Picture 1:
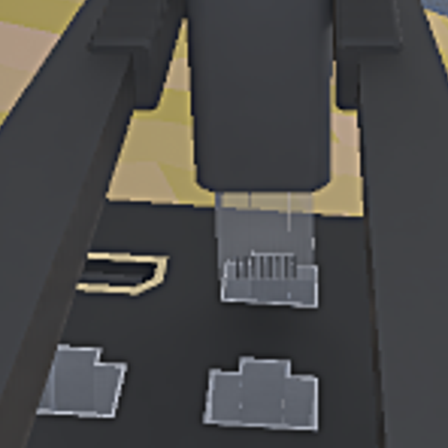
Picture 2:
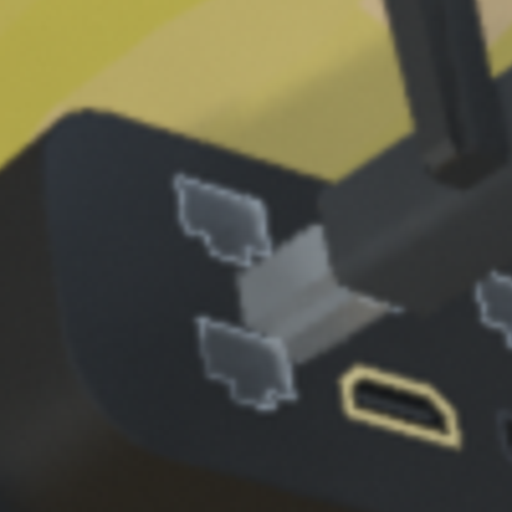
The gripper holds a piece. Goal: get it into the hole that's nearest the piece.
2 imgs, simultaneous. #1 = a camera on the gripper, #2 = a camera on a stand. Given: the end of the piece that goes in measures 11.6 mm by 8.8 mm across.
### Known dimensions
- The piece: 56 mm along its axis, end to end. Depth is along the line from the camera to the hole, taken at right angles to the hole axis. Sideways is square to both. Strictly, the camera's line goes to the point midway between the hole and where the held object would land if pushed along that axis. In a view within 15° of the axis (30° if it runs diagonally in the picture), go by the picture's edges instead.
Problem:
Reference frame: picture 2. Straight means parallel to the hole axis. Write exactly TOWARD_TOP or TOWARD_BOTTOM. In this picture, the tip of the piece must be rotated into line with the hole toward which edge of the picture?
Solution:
TOWARD_BOTTOM

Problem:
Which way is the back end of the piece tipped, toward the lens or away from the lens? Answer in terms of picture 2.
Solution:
Away from the lens

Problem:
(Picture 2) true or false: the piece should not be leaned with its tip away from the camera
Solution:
false

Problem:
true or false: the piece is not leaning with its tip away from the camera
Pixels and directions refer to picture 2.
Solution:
true

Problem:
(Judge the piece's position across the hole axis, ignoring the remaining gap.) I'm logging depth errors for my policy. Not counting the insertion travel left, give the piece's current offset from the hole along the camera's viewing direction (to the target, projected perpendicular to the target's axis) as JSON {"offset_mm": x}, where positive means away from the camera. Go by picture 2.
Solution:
{"offset_mm": 2.2}

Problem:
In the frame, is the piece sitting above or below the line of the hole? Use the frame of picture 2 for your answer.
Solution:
Above
